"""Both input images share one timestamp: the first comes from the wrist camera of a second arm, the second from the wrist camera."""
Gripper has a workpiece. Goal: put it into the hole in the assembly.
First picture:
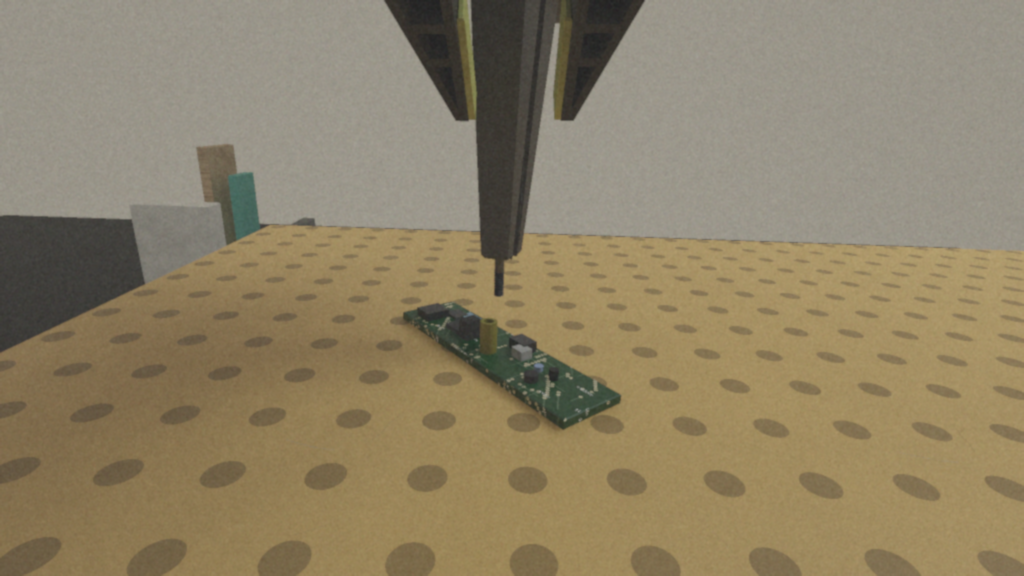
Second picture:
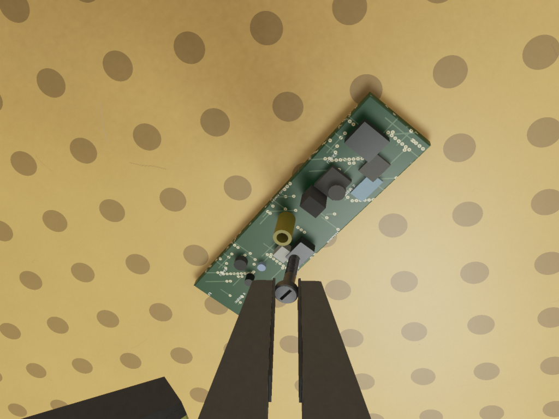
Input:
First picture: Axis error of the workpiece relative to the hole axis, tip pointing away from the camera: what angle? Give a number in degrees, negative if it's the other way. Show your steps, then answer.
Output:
If it were straight, the workpiece would be seen about 70° from end-on
It's seen about 69° from end-on
Its rear end leans 70 - 69 = 1° nearer to the camera, so its tip points further from the camera
=> 1

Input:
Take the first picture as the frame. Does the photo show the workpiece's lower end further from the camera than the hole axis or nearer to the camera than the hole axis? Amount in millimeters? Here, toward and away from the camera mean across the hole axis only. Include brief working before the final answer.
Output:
The first picture: tip at [498, 295], hole at [488, 321]
The second picture: tip at [294, 258], hole at [282, 238]
Let g be the gap along the axis, d the offset away from the first picture's camera, and s the offset to the right in the first picture
s ≈ 3.5 mm
In the first picture it looks 10.1 mm out along the axis: 0.92 g + 0.38 d = 10.1
In the second picture it looks 5.7 mm across the axis (right is positive): 0.9 d + 0.44 s = 5.7
Solving: g = 9.1 mm, d = 4.6 mm
=> 4.6 mm further

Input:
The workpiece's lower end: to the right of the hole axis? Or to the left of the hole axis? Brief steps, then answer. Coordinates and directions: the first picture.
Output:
Tip at [498, 295], hole at [488, 321]
Gap along the axis ≈ 9.0 mm
Pushed straight in, it lands at [497, 316]
Its miss has a component of 8.9 px to the right
Scale that way ≈ 2.56 px/mm
Offset = 8.9 / 2.56 = 3.5 mm
=> Right
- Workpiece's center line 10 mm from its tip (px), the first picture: [499, 270]
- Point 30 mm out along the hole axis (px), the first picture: [491, 245]
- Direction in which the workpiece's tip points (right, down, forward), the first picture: [-0.03, 0.94, 0.35]
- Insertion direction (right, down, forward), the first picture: [-0.04, 0.95, 0.32]
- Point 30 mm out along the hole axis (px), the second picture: [269, 291]
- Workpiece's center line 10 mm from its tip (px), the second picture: [290, 276]
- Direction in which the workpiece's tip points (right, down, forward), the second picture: [0.17, -0.51, 0.84]
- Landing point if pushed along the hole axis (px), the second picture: [297, 244]
